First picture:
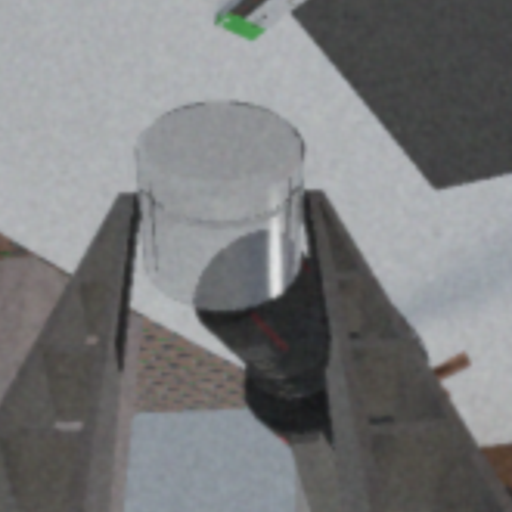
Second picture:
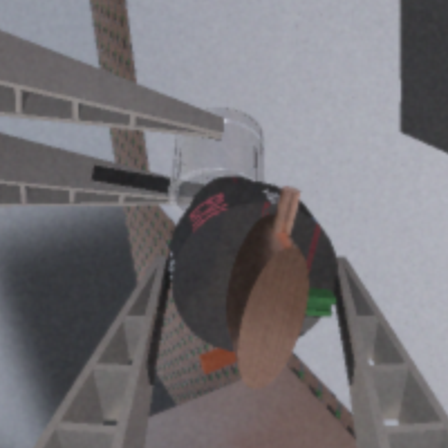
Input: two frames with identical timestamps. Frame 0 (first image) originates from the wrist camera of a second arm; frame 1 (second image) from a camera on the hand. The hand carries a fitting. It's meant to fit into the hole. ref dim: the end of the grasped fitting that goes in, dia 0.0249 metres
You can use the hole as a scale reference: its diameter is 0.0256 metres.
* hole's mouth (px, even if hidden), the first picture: [221, 258]
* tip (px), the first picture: [241, 276]
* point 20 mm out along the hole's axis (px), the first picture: [222, 332]
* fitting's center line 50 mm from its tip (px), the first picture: [362, 398]
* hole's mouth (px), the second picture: [216, 199]
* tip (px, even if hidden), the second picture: [229, 214]
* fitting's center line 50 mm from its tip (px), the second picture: [260, 291]
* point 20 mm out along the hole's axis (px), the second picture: [214, 254]
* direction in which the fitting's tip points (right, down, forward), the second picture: [-0.16, -0.26, 0.95]
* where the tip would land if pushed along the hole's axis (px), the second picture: [230, 194]
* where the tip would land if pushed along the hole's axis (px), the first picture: [241, 246]
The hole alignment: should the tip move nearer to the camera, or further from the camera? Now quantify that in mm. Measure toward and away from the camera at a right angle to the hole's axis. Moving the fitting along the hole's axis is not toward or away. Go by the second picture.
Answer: further, 3 mm
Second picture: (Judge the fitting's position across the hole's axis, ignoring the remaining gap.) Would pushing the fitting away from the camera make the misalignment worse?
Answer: No
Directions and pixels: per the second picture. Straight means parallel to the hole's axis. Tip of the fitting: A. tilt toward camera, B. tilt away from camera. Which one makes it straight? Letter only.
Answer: A
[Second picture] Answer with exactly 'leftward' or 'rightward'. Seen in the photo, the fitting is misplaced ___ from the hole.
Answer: rightward
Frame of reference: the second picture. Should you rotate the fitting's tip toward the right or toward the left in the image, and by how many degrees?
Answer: Toward the right, 8°
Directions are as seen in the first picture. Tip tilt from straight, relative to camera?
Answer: 3° toward the camera.
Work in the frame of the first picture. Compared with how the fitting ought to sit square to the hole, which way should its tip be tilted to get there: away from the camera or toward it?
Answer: Away from the camera
